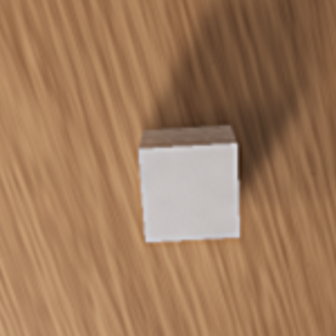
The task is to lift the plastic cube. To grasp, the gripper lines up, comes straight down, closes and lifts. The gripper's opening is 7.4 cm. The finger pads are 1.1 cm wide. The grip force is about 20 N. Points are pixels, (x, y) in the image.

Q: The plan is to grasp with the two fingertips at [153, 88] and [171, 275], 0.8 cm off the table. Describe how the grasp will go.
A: It's held firmly, and lifts cleanly.
